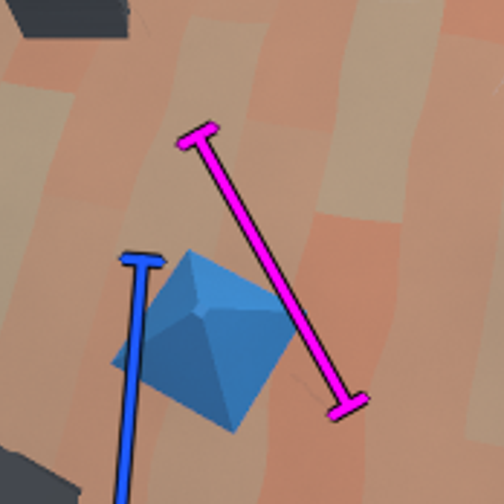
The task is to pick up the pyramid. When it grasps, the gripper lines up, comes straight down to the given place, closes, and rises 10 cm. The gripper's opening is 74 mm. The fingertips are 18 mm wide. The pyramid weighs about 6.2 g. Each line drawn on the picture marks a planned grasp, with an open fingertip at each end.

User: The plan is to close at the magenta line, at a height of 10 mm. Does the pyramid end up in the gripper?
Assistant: No.
